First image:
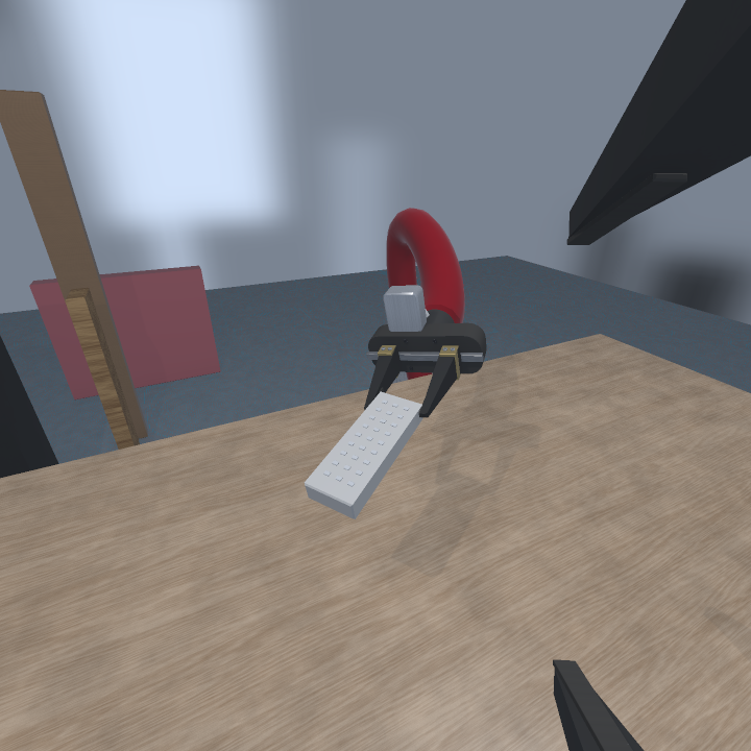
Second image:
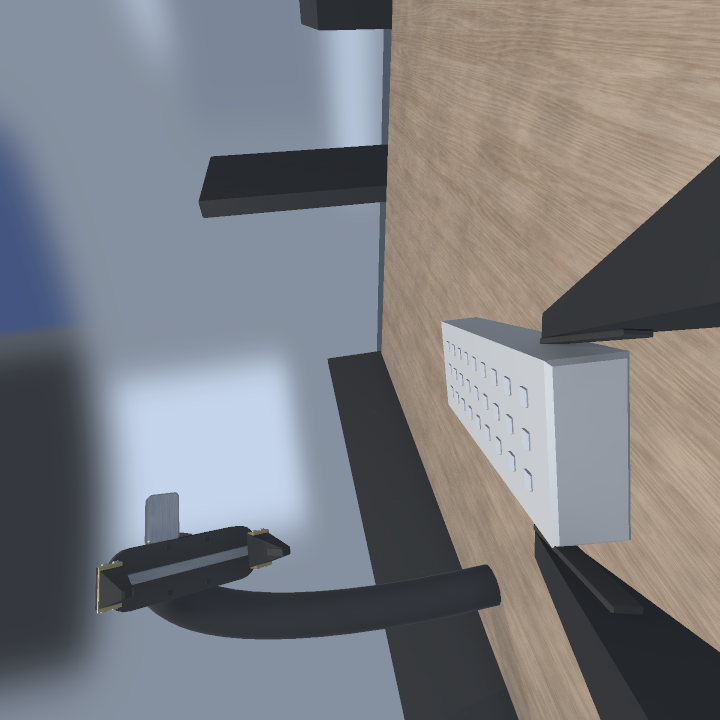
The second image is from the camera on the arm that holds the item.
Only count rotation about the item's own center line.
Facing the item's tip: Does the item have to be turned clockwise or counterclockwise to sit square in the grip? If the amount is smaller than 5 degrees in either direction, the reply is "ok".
counterclockwise
